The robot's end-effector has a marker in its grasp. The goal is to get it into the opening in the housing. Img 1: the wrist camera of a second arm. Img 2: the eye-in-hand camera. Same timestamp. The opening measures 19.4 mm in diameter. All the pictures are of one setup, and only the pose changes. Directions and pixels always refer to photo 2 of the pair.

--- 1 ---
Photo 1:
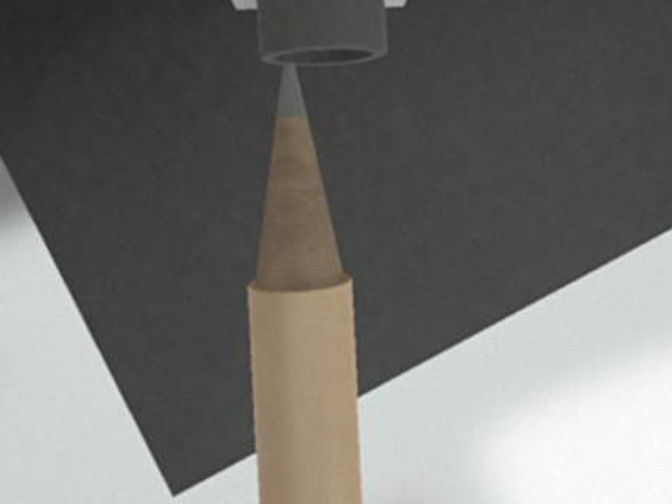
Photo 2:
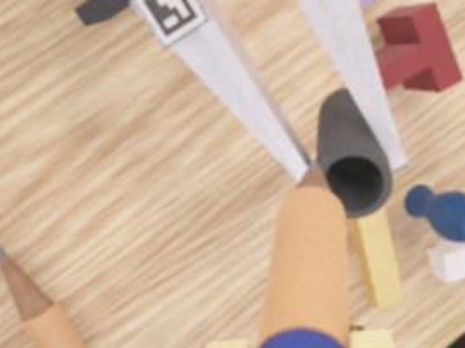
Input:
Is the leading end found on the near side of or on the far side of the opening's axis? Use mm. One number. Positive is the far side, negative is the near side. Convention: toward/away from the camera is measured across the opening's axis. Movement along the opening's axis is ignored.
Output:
-8.4
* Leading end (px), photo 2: x=314, y=162
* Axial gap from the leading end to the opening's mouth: 2.7 mm

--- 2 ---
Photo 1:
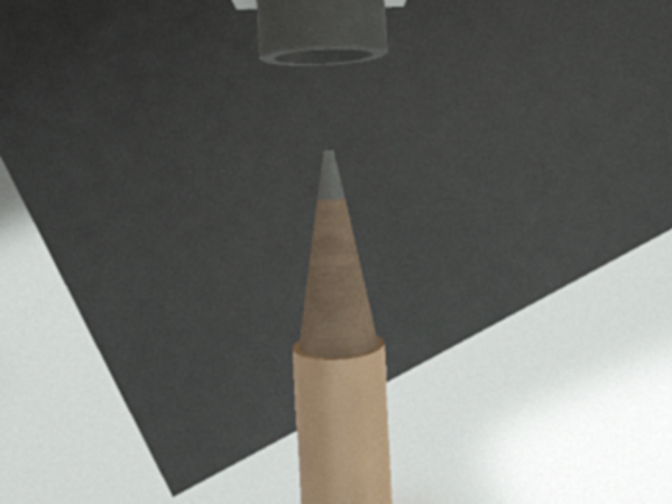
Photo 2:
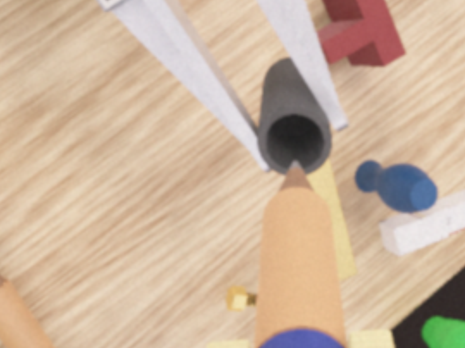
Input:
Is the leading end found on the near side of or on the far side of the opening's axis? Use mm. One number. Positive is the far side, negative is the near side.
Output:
0.0
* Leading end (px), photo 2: x=295, y=163
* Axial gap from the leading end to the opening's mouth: 18.2 mm
